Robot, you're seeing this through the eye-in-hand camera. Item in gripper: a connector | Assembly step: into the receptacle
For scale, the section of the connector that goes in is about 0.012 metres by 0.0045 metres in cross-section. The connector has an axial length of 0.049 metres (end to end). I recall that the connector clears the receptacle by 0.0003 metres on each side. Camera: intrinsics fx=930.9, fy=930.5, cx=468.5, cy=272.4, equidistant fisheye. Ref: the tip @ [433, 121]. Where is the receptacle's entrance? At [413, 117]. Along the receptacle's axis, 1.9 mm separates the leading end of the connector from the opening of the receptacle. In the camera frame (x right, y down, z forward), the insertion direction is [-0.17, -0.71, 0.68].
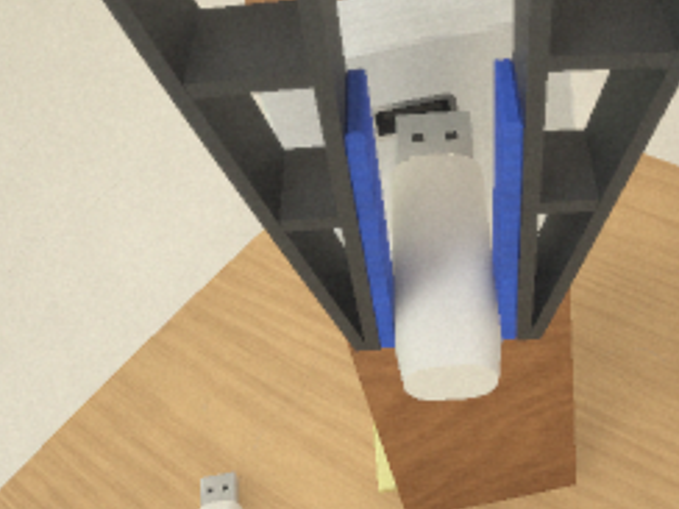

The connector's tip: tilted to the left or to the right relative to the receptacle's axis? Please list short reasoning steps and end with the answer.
Tip at [433, 121]
30 mm back along its center line: [443, 269]
If it were straight, that would be at [464, 249]
The difference has a component of 25.4 px to the left
At about 7.1 px/mm, that's 25.4 / 7.1 = 3.6 mm
Its tail end leans asin(3.6 / 30) = 7° that way, so its tip points to the right
So: right

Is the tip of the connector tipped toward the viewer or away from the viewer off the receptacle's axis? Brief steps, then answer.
Tip at [433, 121]
30 mm back along its center line: [443, 269]
If it were straight, that would be at [464, 249]
The difference has a component of 16.8 px away from the viewer
At about 4.93 px/mm, that's 16.8 / 4.93 = 3.4 mm
Its tail end leans asin(3.4 / 30) = 7° that way, so its tip points toward the viewer
So: toward

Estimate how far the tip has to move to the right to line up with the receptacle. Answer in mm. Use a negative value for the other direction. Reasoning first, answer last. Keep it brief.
Tip at [433, 121], receptacle at [413, 117]
Gap along the axis ≈ 1.9 mm
Pushed straight in, it lands at [431, 115]
Its miss has a component of 18.2 px to the right
Scale that way ≈ 6.09 px/mm
Offset = 18.2 / 6.09 = 3.0 mm
So: -3.0
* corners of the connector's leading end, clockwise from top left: [395, 114], [469, 109], [470, 129], [397, 134]
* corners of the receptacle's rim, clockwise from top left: [373, 112], [449, 97], [452, 122], [378, 136]
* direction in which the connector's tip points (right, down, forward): [-0.07, -0.80, 0.59]
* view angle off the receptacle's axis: 37°
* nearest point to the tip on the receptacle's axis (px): [414, 124]
